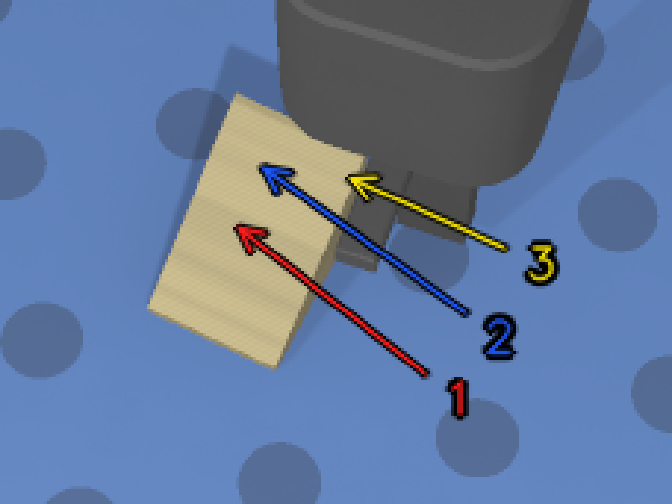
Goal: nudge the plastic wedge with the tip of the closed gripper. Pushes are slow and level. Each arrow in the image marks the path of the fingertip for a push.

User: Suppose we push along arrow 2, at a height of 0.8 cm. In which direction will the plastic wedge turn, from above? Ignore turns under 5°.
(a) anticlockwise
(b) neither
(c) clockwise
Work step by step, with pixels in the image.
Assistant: The push goes from [465, 312] to [264, 168].
In the image, it goes mostly left.
The center of mass is at [269, 217].
The push's line passes above the center of mass.
Pushing left, above the center of mass, turns it counterclockwise.
Answer: a
